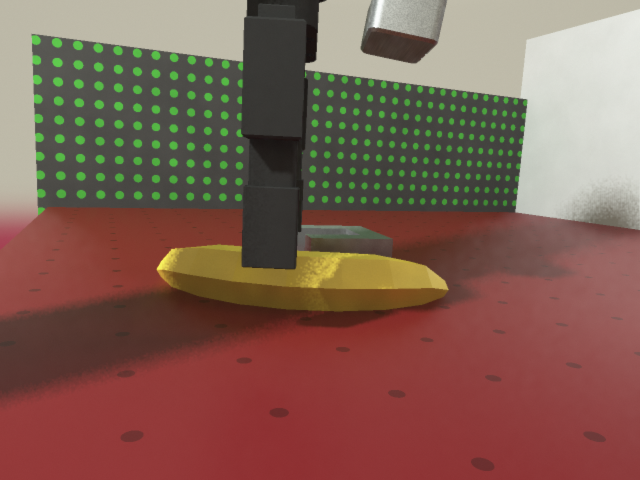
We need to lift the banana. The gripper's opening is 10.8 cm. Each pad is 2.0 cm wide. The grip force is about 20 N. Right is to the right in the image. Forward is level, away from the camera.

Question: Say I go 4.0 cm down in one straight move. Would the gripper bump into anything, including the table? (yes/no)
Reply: yes
